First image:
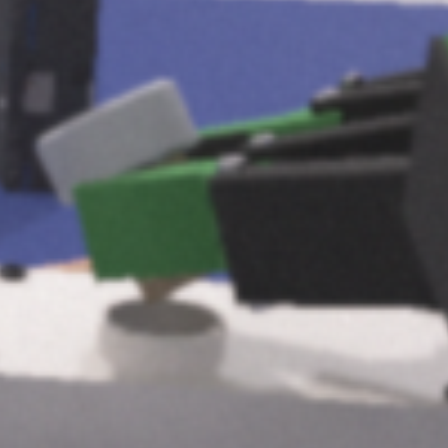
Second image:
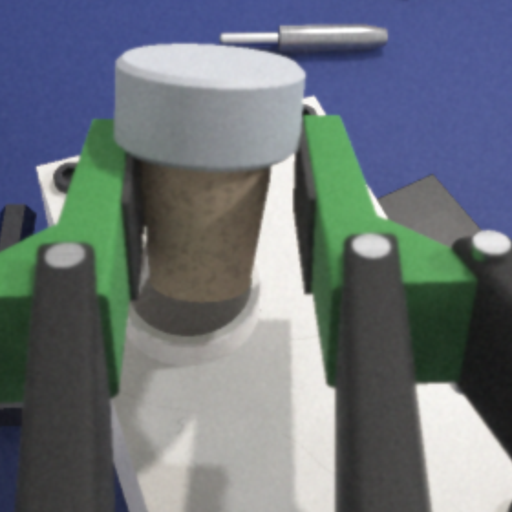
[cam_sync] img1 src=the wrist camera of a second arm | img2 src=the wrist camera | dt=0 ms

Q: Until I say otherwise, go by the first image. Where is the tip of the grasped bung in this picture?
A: (186, 285)
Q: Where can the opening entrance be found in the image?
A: (162, 316)
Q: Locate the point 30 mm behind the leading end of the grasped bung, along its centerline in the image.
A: (116, 139)
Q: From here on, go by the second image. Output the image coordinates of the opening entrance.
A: (189, 280)
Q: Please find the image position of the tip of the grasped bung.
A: (200, 279)
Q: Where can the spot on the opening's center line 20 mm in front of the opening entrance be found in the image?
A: (189, 210)
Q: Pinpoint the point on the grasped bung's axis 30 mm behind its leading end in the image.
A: (209, 98)
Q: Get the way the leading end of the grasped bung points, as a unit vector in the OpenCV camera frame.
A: [-0.08, 0.95, 0.30]
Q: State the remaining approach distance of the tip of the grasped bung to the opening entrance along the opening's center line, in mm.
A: 6.2 mm
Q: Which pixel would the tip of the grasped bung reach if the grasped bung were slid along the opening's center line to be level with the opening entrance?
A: (200, 300)
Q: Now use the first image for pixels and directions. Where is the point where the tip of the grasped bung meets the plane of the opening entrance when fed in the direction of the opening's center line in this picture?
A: (184, 317)
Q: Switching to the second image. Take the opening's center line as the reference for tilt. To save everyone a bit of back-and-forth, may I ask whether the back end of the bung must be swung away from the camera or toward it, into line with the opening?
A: Toward
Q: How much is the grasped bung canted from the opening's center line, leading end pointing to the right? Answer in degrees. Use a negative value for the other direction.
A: -2
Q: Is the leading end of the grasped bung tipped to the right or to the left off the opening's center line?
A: left
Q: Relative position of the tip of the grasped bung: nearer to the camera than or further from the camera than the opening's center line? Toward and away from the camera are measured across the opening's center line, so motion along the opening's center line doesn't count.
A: nearer
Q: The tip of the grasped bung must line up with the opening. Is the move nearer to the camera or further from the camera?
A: further
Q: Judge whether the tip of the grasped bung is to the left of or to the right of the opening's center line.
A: right
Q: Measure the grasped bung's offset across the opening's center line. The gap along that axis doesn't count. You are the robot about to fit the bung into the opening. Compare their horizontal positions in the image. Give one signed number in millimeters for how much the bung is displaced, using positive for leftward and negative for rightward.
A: -1.7 mm
